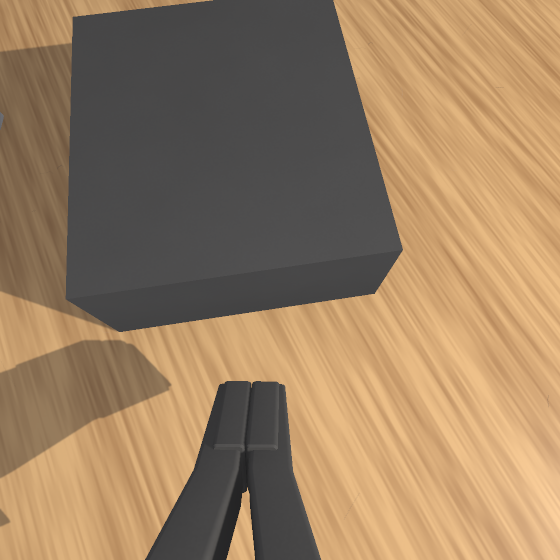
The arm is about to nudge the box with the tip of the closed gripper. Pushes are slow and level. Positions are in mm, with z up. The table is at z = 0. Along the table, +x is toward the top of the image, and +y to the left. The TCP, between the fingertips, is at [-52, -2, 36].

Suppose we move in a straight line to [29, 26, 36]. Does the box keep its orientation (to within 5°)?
No

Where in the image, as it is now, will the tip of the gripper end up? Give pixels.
[183, 182]

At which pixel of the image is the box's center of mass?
[225, 157]

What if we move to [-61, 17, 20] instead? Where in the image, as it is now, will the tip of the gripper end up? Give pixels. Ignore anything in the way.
[201, 432]

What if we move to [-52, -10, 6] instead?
[280, 408]

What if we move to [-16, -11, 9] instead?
[282, 315]
